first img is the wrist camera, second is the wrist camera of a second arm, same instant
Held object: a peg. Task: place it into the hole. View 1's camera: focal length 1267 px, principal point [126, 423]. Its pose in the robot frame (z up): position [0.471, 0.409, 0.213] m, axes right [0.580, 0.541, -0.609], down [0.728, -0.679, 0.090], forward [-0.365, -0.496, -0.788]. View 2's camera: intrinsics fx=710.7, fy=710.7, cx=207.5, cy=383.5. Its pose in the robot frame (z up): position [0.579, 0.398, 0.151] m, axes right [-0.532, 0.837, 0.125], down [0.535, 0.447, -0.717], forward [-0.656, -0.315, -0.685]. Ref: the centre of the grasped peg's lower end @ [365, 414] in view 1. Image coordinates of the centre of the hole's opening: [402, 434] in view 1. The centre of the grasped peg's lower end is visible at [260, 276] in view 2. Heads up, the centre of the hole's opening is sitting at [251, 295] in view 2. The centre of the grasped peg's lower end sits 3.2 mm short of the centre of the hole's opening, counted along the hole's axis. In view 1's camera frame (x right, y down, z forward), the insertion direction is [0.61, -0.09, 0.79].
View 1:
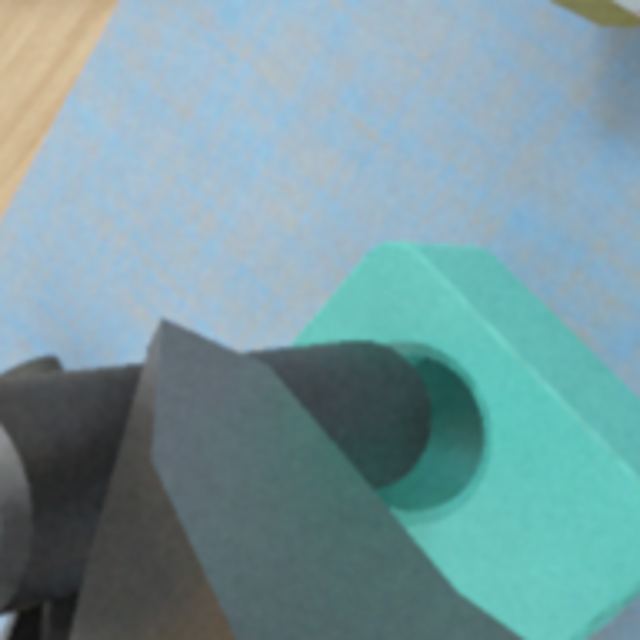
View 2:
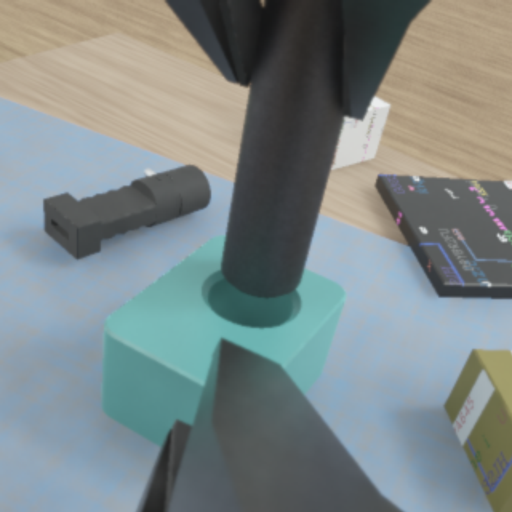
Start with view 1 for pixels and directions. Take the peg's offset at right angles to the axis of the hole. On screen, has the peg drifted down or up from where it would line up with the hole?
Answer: Up

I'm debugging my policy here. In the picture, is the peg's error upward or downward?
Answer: Upward

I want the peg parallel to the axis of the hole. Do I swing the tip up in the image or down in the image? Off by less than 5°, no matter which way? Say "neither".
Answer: neither

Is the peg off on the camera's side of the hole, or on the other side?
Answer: the other side

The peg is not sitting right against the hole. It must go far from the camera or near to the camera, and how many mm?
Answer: Near to the camera, by 3.9 mm.

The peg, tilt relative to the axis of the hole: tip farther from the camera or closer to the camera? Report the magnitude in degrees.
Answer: Farther, 1°

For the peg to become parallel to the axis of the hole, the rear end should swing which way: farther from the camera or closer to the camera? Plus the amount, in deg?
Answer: Farther, 1°
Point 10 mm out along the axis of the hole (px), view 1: [373, 440]
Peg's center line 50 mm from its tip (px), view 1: [190, 452]
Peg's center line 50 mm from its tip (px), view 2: [296, 108]
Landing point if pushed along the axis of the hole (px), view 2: [258, 285]
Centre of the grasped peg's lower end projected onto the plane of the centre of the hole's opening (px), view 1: [374, 412]

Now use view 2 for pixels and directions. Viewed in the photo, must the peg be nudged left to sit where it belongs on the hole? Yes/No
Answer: Yes
